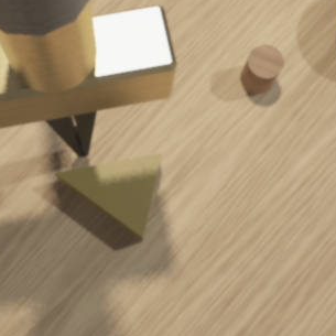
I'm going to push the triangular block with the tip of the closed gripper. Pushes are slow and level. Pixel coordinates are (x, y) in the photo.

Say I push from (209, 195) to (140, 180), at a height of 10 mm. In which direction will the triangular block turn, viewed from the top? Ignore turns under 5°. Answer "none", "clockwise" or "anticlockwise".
anticlockwise
